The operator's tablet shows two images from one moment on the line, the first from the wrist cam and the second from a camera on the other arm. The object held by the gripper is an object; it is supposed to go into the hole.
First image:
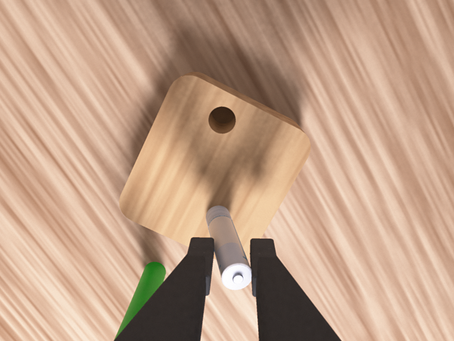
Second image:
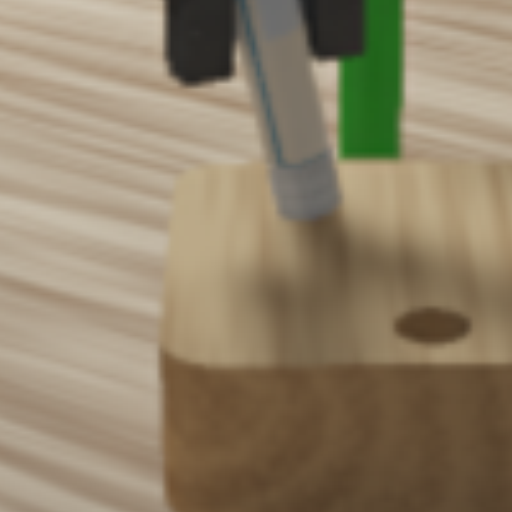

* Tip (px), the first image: [217, 216]
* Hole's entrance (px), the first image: [222, 120]
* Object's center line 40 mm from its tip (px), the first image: [235, 270]
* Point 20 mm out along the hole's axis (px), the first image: [220, 129]
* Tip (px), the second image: [310, 206]
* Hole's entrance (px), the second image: [432, 326]
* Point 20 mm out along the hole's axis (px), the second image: [434, 197]
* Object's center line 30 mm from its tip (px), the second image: [269, 30]
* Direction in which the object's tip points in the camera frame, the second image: [0.21, 0.90, 0.39]
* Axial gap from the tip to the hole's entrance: 1.1 mm
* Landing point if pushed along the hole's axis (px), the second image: [310, 212]
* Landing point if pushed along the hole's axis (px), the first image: [217, 215]
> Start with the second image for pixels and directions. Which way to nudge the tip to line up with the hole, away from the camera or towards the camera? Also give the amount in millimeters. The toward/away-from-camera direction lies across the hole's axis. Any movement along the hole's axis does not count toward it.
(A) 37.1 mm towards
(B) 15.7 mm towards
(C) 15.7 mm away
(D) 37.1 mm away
A
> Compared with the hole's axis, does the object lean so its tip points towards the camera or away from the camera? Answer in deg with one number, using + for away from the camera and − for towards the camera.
1
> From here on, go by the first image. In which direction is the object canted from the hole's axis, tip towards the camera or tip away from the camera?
Towards
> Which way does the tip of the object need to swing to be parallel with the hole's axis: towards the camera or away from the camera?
Away
